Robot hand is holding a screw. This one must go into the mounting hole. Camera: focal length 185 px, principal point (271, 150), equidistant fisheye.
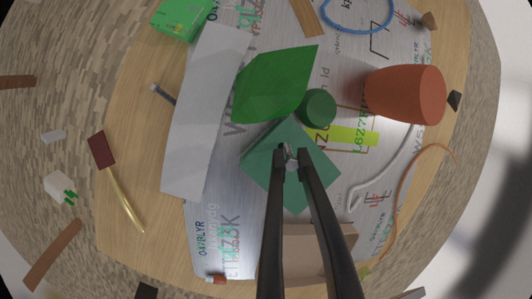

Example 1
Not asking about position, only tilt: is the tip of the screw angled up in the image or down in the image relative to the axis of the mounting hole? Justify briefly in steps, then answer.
Tip at (286, 145)
30 mm back along its center line: (291, 163)
If it were straight, that would be at (295, 153)
The difference has a component of 10.6 px down in the image
At about 1.44 px/mm, that's 10.6 / 1.44 = 7.4 mm
Its tail end leans asin(7.4 / 30) = 14° that way, so its tip points up in the image
=> Up
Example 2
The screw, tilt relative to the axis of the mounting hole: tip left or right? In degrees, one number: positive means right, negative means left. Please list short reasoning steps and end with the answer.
Tip at (286, 145)
30 mm back along its center line: (291, 163)
If it were straight, that would be at (295, 153)
The difference has a component of 3.8 px left
At about 1.44 px/mm, that's 3.8 / 1.44 = 2.6 mm
Its tail end leans asin(2.6 / 30) = 5° that way, so its tip points right
=> 5
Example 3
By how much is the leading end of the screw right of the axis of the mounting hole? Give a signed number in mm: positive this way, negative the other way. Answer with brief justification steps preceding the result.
Tip at (286, 145), mounting hole at (281, 146)
Gap along the axis ≈ 3.4 mm
Pushed straight in, it lands at (285, 144)
Its miss has a component of 4.2 px right
Scale that way ≈ 1.17 px/mm
Offset = 4.2 / 1.17 = 3.6 mm
=> 3.6
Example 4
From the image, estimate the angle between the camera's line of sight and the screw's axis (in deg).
25°
